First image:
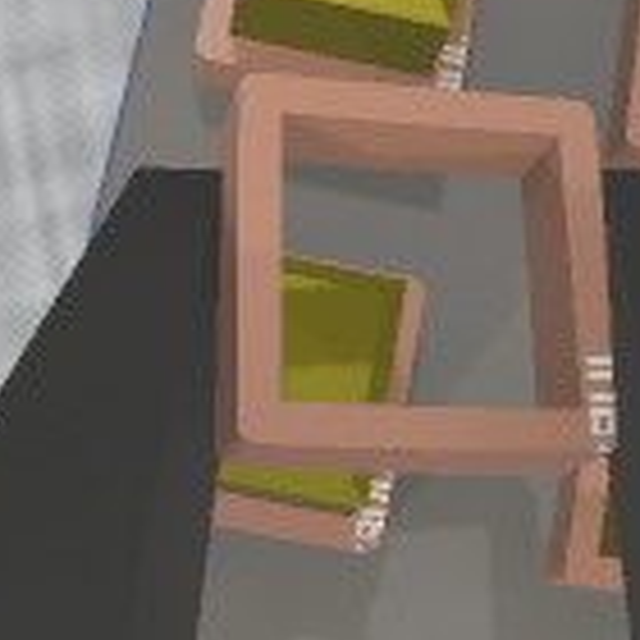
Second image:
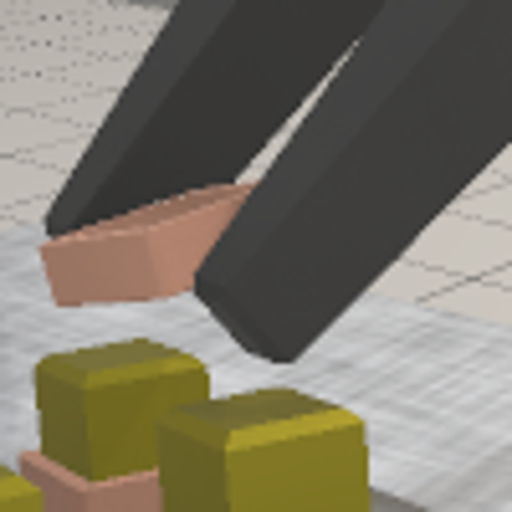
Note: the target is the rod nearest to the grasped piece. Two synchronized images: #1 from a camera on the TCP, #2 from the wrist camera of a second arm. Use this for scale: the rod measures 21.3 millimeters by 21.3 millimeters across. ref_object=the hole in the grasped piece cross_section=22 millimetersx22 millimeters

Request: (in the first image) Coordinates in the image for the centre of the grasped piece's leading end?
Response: [396, 298]
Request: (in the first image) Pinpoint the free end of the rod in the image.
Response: [271, 367]
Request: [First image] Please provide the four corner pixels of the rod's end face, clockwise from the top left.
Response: [195, 253], [385, 293], [350, 481], [154, 441]
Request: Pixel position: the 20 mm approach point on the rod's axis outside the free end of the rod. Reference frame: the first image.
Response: [285, 334]
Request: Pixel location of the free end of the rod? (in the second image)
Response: [257, 407]
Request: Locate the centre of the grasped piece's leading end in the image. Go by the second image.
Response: [188, 272]
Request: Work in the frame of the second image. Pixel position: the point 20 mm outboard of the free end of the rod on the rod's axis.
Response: [246, 262]
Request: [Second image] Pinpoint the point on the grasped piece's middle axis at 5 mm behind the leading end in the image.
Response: [178, 237]
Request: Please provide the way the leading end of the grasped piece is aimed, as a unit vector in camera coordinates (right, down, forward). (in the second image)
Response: [0.28, 0.95, 0.17]
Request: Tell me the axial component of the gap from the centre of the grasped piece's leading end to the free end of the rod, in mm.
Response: 18.4 mm
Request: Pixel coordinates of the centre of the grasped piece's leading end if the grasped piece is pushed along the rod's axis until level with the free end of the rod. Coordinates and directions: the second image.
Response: [199, 403]
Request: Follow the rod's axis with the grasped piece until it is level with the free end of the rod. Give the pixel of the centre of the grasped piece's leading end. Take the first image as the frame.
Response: [369, 333]
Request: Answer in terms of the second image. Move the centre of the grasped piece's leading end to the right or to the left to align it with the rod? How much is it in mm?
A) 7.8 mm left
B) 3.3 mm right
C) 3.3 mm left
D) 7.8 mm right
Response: D
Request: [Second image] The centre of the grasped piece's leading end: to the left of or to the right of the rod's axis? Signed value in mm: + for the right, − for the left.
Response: -7.8
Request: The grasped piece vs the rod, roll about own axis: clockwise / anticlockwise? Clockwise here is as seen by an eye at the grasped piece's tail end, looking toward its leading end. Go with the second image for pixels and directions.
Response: Anticlockwise
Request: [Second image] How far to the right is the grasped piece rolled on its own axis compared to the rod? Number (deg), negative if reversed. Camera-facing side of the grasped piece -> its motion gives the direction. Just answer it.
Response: 10
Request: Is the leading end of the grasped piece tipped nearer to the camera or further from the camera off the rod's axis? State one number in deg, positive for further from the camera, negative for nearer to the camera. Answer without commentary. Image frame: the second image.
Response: -2
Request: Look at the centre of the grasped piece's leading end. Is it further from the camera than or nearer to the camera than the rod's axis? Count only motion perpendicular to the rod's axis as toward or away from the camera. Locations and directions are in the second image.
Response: Further
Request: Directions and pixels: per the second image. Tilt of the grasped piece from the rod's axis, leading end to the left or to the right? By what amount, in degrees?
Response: Right, 11 degrees
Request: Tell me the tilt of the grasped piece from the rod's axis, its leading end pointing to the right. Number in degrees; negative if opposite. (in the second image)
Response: 11
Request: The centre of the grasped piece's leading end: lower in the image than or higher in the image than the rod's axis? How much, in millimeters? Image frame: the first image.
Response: Higher, 3.4 mm
